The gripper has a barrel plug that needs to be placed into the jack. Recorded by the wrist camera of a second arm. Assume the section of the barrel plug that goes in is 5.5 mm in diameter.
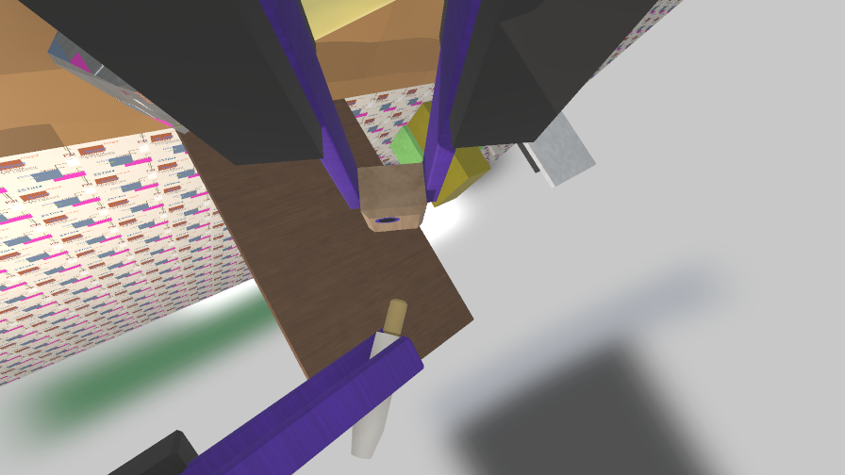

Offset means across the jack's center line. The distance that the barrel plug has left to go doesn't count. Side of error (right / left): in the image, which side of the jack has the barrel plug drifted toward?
Right
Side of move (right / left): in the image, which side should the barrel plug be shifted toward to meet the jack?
Left
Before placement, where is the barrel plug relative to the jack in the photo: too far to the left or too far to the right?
It's too far to the right.
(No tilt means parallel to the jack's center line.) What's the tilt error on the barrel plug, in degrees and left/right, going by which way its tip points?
19° right
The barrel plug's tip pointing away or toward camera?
away
